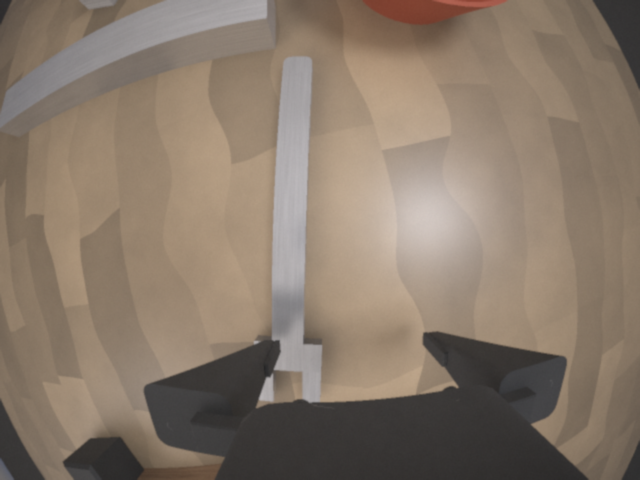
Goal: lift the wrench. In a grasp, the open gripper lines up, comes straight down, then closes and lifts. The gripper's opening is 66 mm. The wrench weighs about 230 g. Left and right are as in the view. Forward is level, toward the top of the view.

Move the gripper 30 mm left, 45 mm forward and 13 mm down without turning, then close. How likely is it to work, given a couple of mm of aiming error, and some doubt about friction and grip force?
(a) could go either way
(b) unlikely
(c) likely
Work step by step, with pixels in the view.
Open fingertips: (224, 247) and (358, 242)
Their height above the table: 6 mm
Way in: clear.
The fingers overlap it by 3 mm from their tips.
Width at the pads: 15 mm
Once gripped, the pads press on it head-on.
Weight: about 230 g
Center of mass: (290, 244), 0 mm horizontally from the middle of where it's gripped
The pads can hold that.
Answer: c

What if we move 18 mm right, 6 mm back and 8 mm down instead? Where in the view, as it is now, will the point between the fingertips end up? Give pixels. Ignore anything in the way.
(387, 348)
